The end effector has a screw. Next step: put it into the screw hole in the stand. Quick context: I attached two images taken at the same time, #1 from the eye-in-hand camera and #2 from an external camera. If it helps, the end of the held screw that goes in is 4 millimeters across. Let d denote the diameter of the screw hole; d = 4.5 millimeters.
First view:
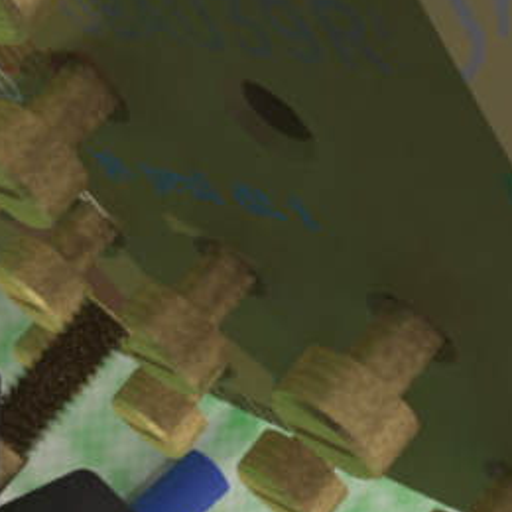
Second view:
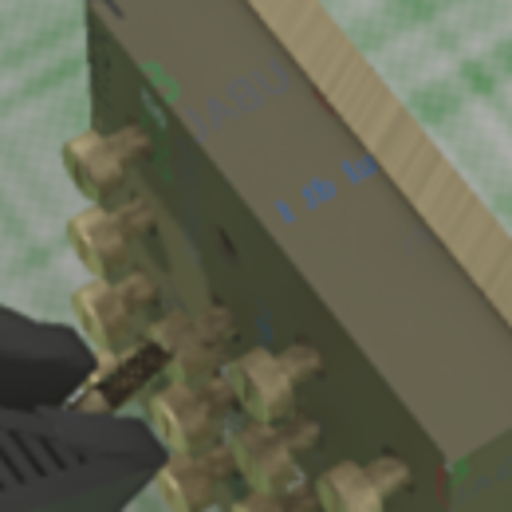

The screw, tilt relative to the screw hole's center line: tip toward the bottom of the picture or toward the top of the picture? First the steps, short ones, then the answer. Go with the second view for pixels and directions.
Tip at [164, 349]
10 mm back along its center line: [94, 405]
If it were straight, that would be at [89, 394]
The difference has a component of 12.3 px toward the bottom of the picture
At about 9.09 px/mm, that's 12.3 / 9.09 = 1.4 mm
Its back end leans asin(1.4 / 10) = 8° that way, so its tip points toward the top of the picture
Answer: up
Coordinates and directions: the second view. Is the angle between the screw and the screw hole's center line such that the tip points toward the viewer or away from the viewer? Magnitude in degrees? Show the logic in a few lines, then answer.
Tip at [164, 349]
10 mm back along its center line: [94, 405]
If it were straight, that would be at [89, 394]
The difference has a component of 2.1 px away from the viewer
At about 2.17 px/mm, that's 2.1 / 2.17 = 1.0 mm
Its back end leans asin(1.0 / 10) = 6° that way, so its tip points toward the viewer
Answer: toward, 6°
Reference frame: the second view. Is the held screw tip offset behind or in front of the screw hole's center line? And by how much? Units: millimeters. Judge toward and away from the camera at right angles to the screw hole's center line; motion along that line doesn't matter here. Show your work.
The second view: tip at [164, 349], screw hole at [224, 245]
The first view: tip at [112, 312], screw hole at [267, 121]
Let g be the gap along the axis, d the offset away from the second view's camera, and s the offset downward in the second view
s ≈ 6.4 mm
In the second view it looks 11.6 mm out along the axis: 0.96 g + 0.27 d = 11.6
In the first view it looks 0.3 mm across the axis (right is positive): -0.86 d + 0.51 s = 0.3
Solving: g = 11.1 mm, d = 3.4 mm
Answer: behind, 3.4 mm
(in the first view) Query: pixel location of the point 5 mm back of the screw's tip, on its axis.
[51, 382]
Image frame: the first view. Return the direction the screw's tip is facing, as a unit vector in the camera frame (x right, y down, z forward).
[0.66, -0.75, 0.02]
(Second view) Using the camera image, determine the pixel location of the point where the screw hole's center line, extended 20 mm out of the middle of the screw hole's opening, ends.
[74, 335]
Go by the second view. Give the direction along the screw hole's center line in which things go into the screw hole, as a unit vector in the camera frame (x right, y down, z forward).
[0.84, -0.47, 0.28]
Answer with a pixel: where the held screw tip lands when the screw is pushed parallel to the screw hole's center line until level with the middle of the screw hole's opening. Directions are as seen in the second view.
[246, 300]
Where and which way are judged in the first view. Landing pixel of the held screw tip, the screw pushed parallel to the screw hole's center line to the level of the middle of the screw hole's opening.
[238, 163]
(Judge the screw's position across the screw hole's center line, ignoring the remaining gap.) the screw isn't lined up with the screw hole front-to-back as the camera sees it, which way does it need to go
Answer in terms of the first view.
forward, toward the camera
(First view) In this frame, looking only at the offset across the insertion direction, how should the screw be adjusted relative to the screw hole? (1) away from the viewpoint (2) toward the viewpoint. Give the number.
2
